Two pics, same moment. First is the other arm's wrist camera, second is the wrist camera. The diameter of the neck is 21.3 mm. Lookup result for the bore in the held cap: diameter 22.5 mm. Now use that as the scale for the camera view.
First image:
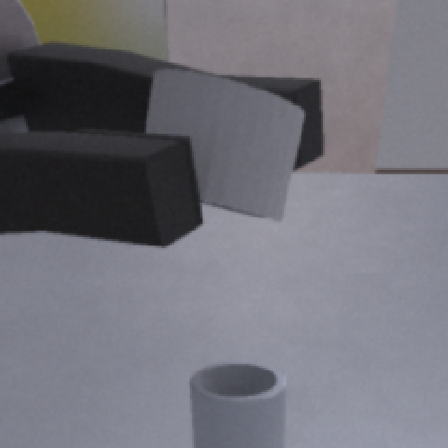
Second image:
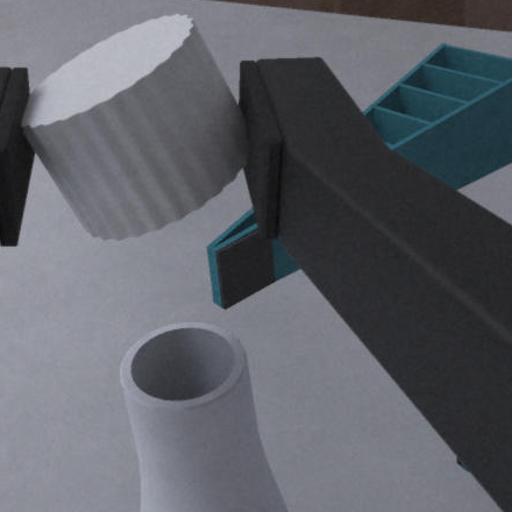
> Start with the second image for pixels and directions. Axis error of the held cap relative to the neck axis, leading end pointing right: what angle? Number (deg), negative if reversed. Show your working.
Leading end at (166, 177)
10 mm back along its center line: (133, 121)
If it were straight, that would be at (155, 115)
The difference has a component of 22.4 px left
At about 7.16 px/mm, that's 22.4 / 7.16 = 3.1 mm
Its rear end leans asin(3.1 / 10) = 18° that way, so its leading end points right
Final answer: 18

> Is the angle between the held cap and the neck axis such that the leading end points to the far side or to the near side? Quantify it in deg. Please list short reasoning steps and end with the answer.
If it were straight, the held cap would be seen about 61° from end-on
It's seen about 66° from end-on
Its rear end leans 66 - 61 = 5° to the far side, so its leading end points to the near side
Final answer: 5 degrees to the near side

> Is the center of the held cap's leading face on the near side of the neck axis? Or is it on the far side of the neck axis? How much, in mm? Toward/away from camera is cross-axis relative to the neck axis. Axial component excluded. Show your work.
The second image: leading end at (166, 177), neck at (182, 362)
The first image: leading end at (210, 204), neck at (238, 379)
Let g be the gap along the axis, d the offset away from the second image's camera, and s the offset to the right in the second image
s ≈ 2.9 mm
In the second image it looks 25.4 mm out along the axis: 0.76 g + 0.65 d - 0.01 s = 25.4
In the first image it looks 33.0 mm out along the axis: 0.91 g - 0.22 d - 0.35 s = 33.0
Solving: g = 36.5 mm, d = -3.6 mm
Final answer: 3.6 mm to the near side

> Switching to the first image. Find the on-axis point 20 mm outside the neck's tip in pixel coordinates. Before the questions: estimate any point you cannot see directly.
(236, 289)

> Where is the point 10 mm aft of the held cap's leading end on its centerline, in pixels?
(221, 147)

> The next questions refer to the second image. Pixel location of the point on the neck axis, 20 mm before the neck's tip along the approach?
(163, 262)

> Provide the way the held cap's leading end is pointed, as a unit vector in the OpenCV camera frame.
[0.48, 0.82, 0.32]

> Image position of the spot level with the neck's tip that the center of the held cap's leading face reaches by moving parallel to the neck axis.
(202, 373)

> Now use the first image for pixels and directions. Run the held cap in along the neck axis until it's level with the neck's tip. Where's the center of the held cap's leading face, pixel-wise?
(217, 381)
